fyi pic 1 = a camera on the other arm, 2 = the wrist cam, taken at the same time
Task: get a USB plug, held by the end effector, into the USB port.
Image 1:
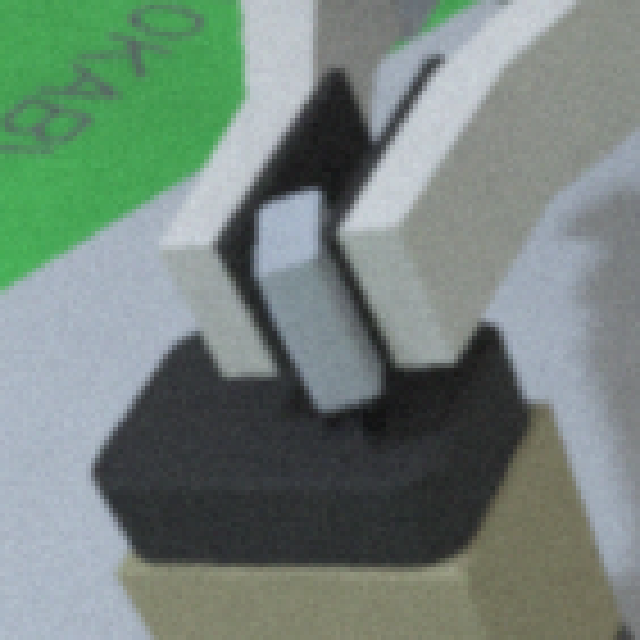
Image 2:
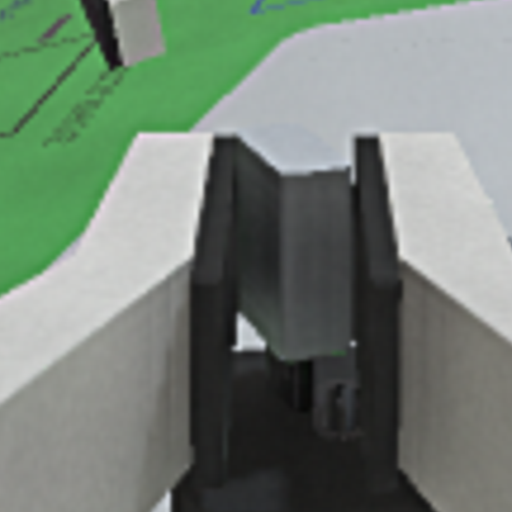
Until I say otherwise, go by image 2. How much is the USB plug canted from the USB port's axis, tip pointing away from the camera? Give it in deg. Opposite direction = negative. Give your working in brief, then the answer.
If it were straight, the USB plug would be seen about 61° from end-on
It's seen about 63° from end-on
Its tail end leans 63 - 61 = 2° away from the camera, so its tip points towards the camera
Answer: -2

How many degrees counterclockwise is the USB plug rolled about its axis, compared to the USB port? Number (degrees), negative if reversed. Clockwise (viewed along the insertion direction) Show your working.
Across its tip, its midline runs from [277, 396] to [302, 391]
Matched to the USB port, that would run from [276, 393] to [302, 393]
So it's rolled about 22° counterclockwise
Answer: +22

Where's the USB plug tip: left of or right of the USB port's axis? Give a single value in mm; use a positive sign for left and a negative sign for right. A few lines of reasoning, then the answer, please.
Tip at [289, 393], USB port at [342, 408]
Gap along the axis ≈ 0.4 mm
Pushed straight in, it lands at [290, 397]
Its miss has a component of 51.6 px left
Scale that way ≈ 10.51 px/mm
Offset = 51.6 / 10.51 = 4.9 mm
Answer: +4.9

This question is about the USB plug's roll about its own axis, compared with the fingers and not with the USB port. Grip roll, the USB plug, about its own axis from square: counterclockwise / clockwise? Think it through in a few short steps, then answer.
Across its tip, its midline runs from [277, 396] to [302, 391]
Square in the fingers, that would run from [276, 393] to [302, 393]
So it's rolled about 22° counterclockwise
Answer: counterclockwise

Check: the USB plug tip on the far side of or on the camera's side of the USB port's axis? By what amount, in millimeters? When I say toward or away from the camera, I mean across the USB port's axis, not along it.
far side, 2.5 mm
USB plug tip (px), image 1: [375, 416]
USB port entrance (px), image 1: [346, 406]
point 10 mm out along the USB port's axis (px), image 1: [316, 334]
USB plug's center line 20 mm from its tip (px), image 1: [306, 270]
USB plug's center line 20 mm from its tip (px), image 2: [290, 196]
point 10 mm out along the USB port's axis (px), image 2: [339, 311]
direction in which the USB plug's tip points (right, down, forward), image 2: [-0.01, 0.98, 0.21]
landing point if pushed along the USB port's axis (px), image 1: [376, 419]

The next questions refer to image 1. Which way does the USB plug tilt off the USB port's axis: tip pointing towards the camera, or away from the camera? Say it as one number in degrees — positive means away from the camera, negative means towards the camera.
0
